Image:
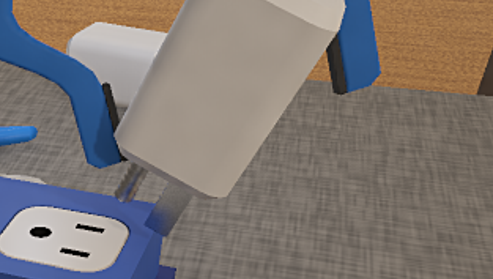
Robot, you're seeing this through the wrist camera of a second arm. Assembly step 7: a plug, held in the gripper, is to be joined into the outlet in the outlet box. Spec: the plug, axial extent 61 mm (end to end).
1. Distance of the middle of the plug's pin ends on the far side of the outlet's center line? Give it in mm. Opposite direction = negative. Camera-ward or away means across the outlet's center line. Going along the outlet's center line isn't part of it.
6.2
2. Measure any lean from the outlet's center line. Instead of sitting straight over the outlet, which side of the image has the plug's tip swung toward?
Left
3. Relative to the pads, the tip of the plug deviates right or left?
left
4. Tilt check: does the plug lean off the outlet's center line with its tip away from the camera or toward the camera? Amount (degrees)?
away, 2°
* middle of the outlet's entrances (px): (62, 236)
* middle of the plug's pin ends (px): (142, 209)
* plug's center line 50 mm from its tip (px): (255, 23)
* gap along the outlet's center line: 5.6 mm
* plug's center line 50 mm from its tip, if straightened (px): (168, 1)
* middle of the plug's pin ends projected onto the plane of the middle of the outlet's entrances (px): (140, 229)
